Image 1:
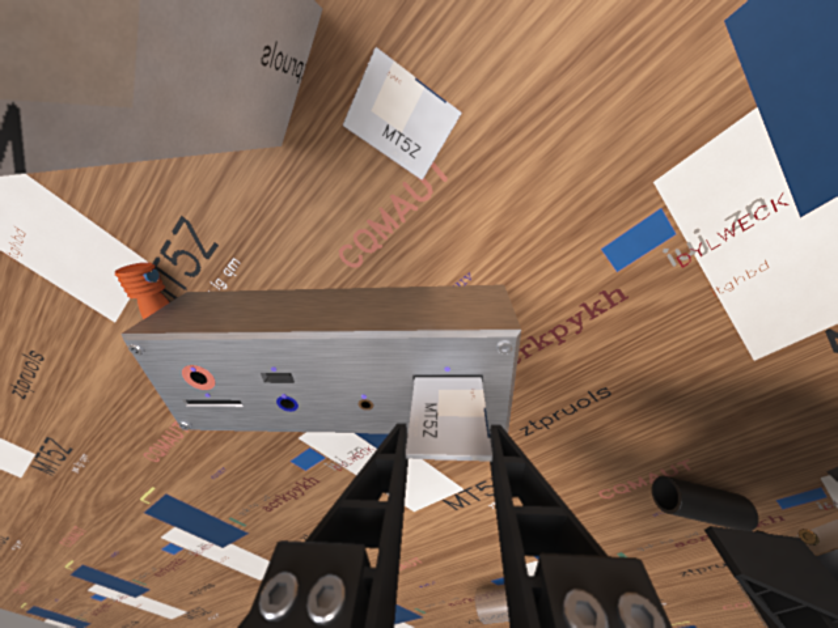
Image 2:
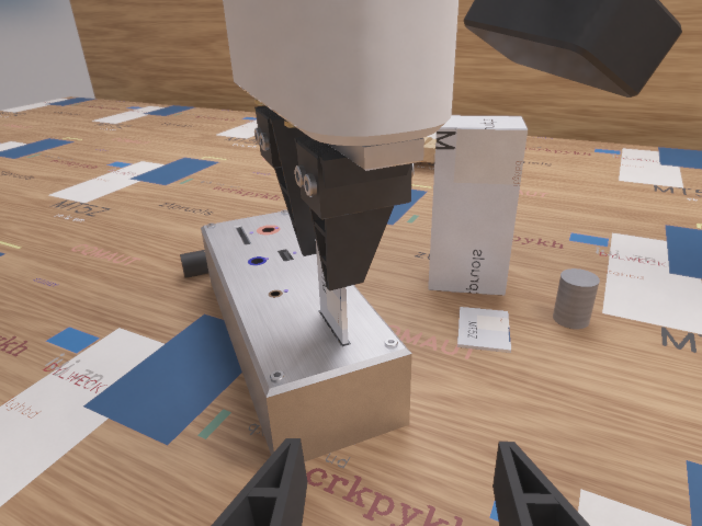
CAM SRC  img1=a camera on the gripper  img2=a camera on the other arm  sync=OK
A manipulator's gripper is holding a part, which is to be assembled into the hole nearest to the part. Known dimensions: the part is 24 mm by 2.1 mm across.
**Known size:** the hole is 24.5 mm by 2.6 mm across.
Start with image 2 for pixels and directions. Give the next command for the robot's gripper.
It's lined up and straight, so guide it straight in.
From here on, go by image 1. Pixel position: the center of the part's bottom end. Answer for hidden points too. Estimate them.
(447, 379)
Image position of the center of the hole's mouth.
(447, 378)
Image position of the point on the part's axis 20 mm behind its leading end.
(448, 423)
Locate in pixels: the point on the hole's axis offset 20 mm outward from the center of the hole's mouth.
(448, 422)
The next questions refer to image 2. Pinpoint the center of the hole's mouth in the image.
(333, 326)
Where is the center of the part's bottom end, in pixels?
(333, 326)
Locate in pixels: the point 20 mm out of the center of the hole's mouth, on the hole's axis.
(331, 281)
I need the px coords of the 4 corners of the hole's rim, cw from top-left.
(319, 311), (325, 309), (349, 343), (342, 345)
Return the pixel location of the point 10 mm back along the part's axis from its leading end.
(332, 304)
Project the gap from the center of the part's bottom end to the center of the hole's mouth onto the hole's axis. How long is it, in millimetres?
0.2 mm
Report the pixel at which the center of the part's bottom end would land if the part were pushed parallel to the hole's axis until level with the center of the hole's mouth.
(333, 326)
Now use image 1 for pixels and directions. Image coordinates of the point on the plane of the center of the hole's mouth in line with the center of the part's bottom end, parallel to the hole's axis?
(447, 378)
